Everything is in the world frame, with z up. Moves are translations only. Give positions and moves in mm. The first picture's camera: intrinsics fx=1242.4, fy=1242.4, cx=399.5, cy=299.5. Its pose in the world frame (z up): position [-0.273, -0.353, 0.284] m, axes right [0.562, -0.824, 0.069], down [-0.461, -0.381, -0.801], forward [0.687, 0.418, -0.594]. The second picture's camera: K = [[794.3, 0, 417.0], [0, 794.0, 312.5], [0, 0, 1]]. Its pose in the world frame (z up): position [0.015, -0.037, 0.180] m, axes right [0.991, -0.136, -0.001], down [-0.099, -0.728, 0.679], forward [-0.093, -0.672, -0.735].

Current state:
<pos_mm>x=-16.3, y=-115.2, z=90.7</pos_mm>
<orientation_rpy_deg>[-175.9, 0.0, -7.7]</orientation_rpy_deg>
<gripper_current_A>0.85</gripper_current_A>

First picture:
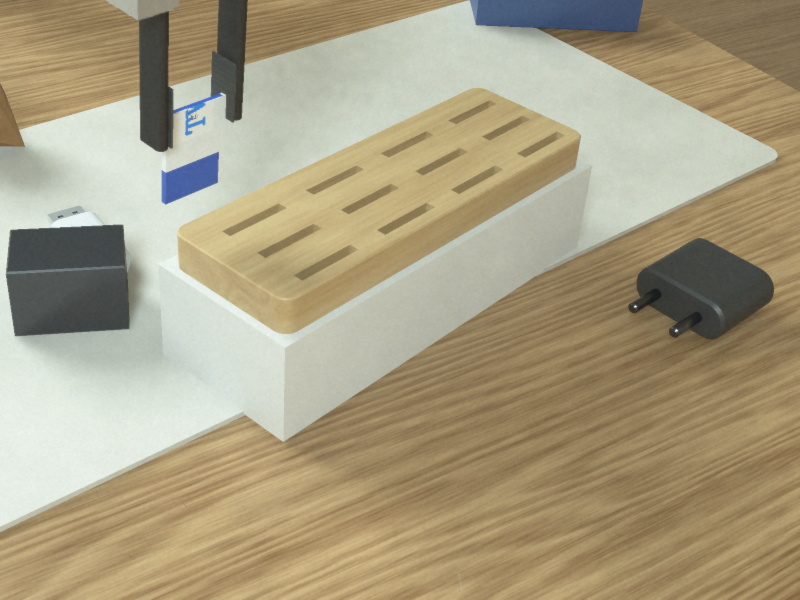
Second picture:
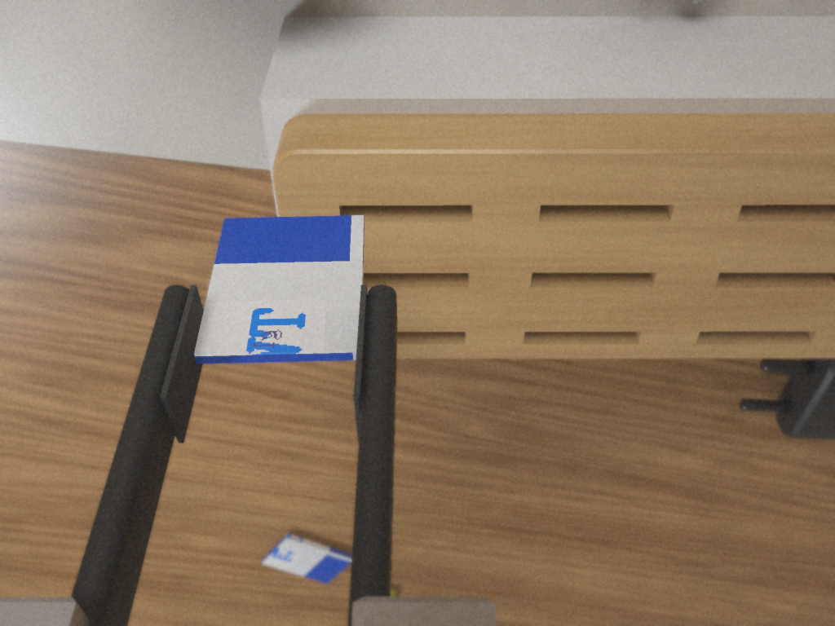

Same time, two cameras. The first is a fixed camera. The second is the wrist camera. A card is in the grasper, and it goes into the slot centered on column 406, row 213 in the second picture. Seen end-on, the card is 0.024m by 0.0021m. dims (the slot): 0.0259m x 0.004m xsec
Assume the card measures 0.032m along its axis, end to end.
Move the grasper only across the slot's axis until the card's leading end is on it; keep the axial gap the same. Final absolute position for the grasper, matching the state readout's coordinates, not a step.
x=1.4, y=-126.7, z=90.7
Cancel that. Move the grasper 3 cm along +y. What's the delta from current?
x=0.0, y=30.0, z=0.0
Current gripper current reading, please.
0.85 A
